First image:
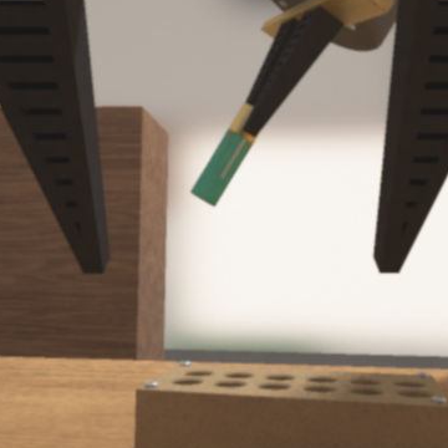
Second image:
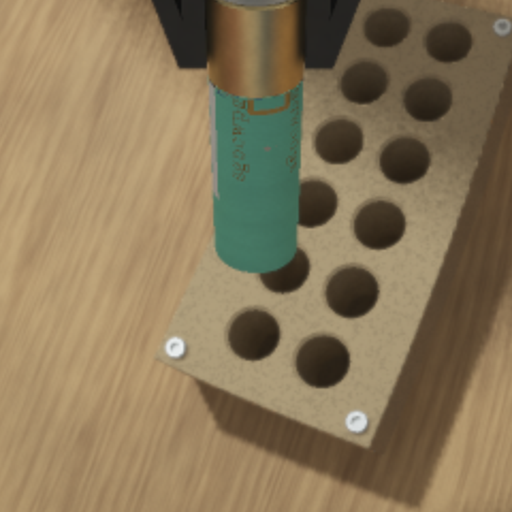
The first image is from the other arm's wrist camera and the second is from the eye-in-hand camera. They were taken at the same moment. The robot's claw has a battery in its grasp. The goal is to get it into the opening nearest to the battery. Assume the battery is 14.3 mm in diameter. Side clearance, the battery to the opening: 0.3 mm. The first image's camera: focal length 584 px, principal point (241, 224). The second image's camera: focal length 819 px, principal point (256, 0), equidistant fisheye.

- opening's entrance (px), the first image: (186, 381)
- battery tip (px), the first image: (202, 199)
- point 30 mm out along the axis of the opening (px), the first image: (187, 318)
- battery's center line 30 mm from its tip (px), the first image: (234, 146)
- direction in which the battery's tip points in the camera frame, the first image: [-0.52, 0.85, 0.05]
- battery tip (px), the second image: (255, 245)
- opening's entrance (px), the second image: (322, 361)
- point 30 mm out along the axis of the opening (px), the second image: (299, 340)
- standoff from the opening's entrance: 86.9 mm
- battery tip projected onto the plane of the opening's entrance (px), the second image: (336, 340)
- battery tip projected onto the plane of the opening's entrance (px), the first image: (199, 382)
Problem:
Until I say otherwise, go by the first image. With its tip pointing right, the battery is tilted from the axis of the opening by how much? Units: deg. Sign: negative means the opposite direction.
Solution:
-30
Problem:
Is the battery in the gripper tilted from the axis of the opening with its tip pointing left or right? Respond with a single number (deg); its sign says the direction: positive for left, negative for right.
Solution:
30
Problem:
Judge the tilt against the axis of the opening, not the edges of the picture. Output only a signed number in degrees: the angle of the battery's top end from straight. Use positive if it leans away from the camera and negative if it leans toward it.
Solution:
-9
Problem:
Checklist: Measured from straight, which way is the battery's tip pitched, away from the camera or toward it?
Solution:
The tip is pitched 9° away from the camera.
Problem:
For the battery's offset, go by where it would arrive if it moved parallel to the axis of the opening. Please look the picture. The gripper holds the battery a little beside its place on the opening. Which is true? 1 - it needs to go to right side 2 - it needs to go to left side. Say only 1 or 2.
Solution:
2
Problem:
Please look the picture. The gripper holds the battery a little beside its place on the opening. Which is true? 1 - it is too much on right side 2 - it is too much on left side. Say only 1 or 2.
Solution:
1
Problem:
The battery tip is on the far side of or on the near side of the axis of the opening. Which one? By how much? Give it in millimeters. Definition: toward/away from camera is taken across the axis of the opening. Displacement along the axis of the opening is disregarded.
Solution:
near side, 3.1 mm
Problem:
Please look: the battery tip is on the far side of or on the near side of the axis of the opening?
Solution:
near side
